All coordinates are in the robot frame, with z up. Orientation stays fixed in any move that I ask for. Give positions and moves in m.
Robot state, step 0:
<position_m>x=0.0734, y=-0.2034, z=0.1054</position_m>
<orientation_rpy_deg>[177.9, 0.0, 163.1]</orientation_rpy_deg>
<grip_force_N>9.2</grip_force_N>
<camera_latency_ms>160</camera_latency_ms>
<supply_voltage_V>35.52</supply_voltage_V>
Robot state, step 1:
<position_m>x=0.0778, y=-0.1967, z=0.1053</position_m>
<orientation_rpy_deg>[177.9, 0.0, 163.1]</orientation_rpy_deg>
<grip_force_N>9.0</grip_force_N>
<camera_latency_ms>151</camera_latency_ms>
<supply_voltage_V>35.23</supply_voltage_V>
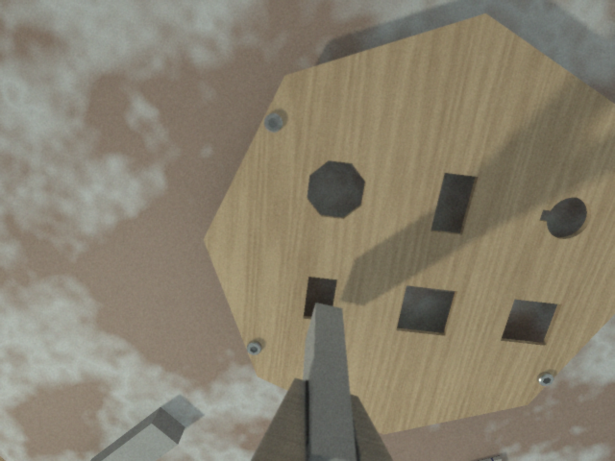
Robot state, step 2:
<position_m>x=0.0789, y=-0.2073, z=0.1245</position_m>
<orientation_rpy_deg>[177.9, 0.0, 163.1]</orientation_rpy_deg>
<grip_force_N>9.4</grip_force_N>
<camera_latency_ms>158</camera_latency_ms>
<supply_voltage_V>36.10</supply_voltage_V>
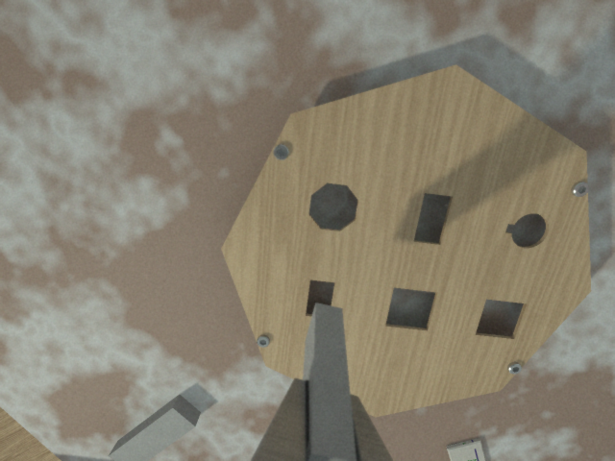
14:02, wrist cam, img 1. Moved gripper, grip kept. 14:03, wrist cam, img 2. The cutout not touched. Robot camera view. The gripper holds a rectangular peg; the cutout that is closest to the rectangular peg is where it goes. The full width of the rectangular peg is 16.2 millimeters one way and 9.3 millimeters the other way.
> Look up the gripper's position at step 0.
x=0.0734, y=-0.2034, z=0.1054
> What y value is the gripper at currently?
-0.2073
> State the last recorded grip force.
9.4 N
